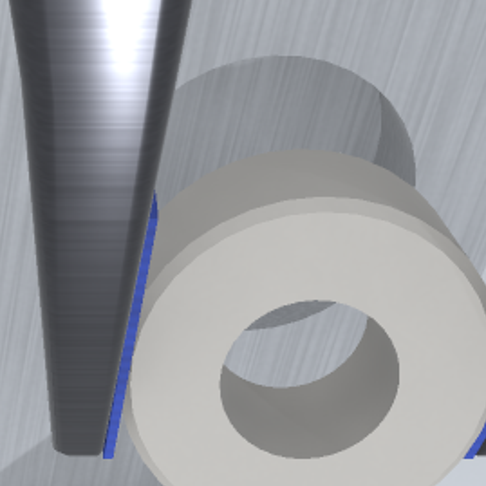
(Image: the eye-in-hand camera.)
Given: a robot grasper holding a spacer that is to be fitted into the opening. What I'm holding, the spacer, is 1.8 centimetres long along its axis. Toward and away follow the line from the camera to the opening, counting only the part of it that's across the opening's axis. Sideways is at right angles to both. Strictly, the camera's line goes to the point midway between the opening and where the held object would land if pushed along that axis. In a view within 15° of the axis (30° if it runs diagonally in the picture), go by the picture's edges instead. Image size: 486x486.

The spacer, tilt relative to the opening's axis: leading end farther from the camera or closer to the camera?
Farther
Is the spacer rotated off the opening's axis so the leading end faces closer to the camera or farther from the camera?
Farther
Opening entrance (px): (259, 202)
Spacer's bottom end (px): (286, 316)
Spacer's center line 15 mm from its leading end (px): (305, 371)
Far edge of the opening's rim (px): (301, 319)
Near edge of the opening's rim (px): (211, 69)
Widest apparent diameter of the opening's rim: 317 px
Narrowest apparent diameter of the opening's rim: 264 px
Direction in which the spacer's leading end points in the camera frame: [0.08, -0.47, 0.88]
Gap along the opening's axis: 27.7 mm
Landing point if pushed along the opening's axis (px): (246, 202)
